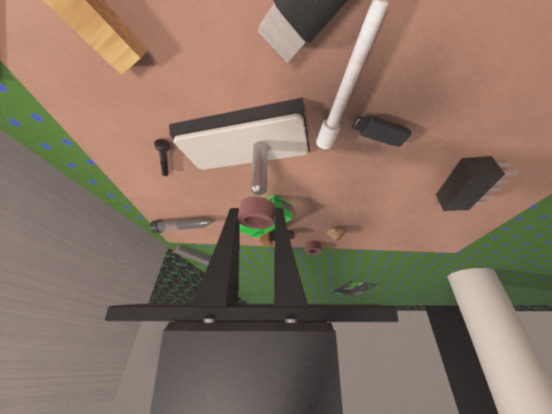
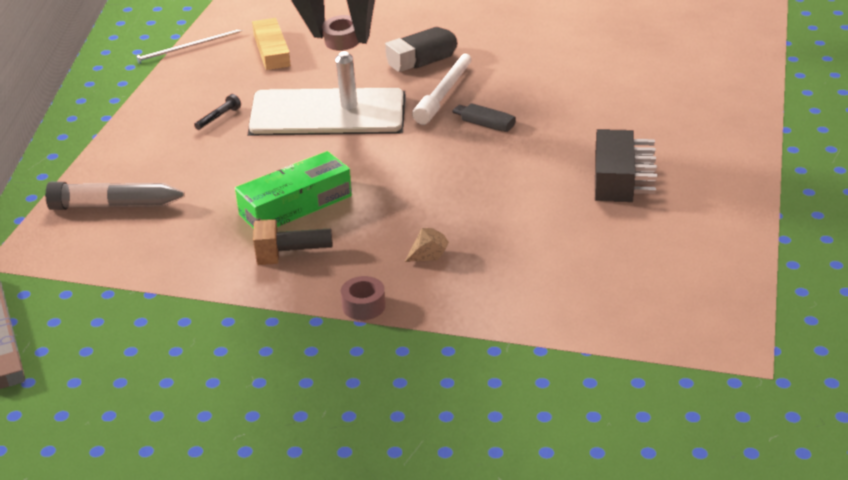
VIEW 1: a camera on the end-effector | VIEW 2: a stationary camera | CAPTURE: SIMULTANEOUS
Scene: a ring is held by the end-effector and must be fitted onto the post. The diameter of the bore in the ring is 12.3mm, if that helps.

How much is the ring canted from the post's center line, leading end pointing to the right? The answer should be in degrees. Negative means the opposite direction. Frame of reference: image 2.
+2
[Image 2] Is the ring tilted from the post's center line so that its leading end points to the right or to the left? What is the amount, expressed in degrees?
right, 2 degrees
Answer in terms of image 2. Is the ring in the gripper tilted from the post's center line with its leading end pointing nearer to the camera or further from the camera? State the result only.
nearer
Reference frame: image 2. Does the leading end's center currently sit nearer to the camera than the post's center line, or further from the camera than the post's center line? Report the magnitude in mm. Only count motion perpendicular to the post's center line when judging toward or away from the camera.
further, 1 mm
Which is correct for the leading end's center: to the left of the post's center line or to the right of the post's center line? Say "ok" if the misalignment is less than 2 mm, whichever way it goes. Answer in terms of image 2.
ok
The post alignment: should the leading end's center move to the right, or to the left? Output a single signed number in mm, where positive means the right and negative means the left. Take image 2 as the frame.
0
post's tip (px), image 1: [258, 193]
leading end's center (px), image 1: [257, 205]
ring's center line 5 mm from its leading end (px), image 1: [256, 213]
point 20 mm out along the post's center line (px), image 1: [257, 225]
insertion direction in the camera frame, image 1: [0.00, -0.90, 0.43]
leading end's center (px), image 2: [343, 41]
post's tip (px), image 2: [343, 55]
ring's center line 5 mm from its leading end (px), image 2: [341, 32]
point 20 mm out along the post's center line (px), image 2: [340, 24]
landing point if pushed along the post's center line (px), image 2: [344, 53]
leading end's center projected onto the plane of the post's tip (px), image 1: [258, 192]
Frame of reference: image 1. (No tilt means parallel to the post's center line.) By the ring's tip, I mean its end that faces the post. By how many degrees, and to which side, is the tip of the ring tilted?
5° to the right
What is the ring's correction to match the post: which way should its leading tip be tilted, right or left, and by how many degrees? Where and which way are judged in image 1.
Left, 5 degrees
